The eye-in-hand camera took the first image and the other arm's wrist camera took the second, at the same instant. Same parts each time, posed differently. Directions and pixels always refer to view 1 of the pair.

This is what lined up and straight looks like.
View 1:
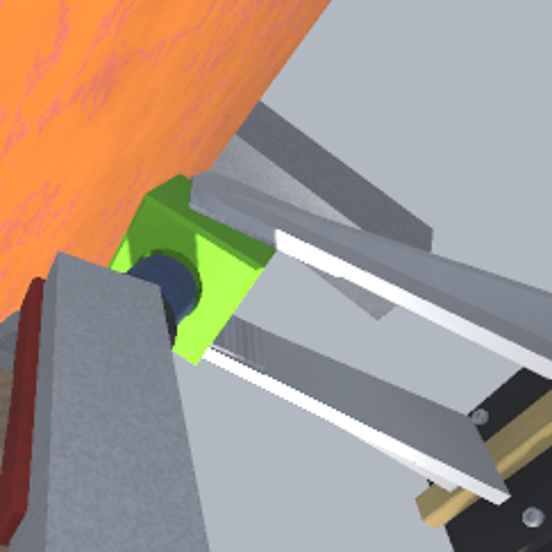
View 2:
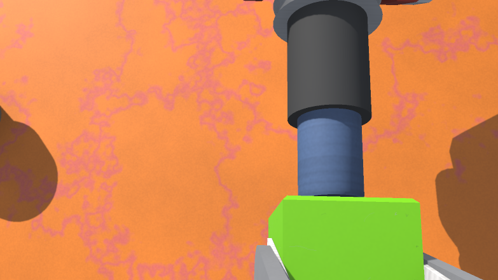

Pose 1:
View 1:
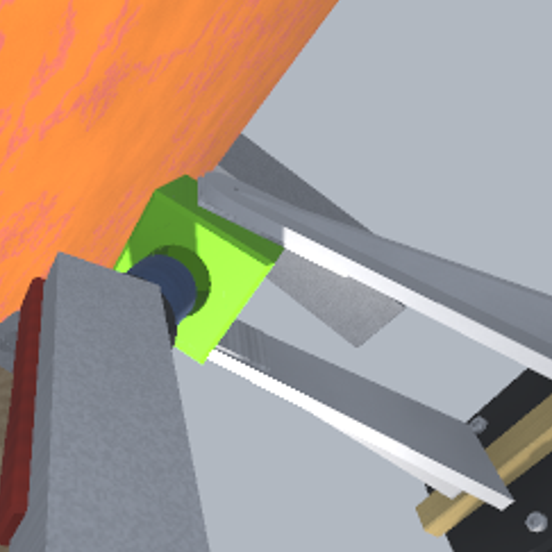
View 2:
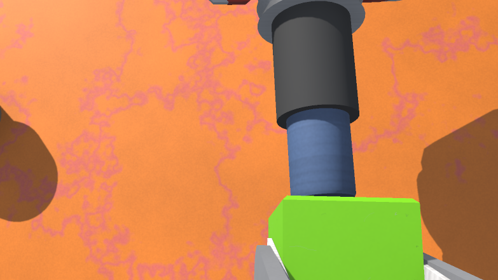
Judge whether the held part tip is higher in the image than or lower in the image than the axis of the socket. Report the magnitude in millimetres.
1.0 mm lower
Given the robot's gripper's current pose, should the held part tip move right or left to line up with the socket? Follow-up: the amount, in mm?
1.8 mm right
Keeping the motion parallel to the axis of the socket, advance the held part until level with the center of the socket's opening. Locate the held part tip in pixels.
(165, 285)

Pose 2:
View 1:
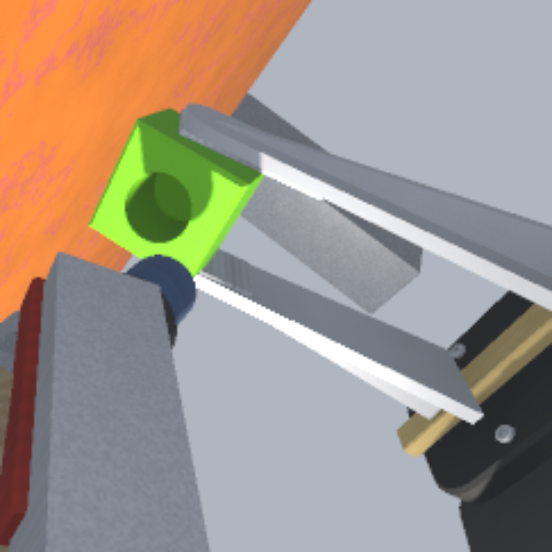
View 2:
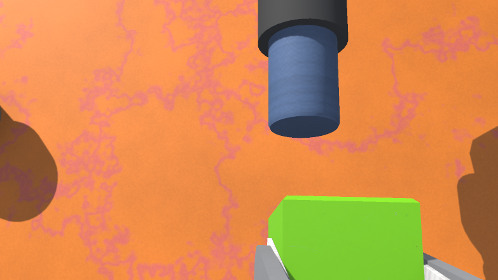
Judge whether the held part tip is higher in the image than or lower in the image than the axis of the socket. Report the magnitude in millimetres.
13.7 mm lower
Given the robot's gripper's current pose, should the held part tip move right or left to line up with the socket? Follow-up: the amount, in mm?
8.6 mm left
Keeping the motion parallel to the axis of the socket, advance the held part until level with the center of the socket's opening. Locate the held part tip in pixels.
(184, 266)
